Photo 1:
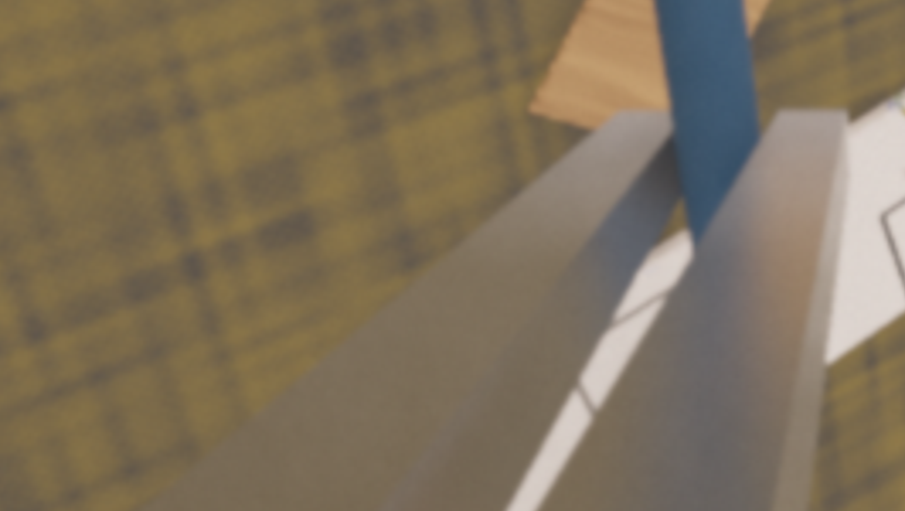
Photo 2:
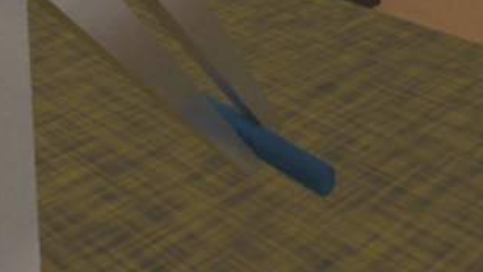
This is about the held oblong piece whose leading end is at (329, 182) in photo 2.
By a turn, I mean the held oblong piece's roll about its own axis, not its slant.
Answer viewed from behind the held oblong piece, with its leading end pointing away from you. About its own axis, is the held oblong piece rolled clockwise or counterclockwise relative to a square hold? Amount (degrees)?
counterclockwise, 18°
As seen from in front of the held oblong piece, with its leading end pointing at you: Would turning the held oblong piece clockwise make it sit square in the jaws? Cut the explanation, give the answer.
no
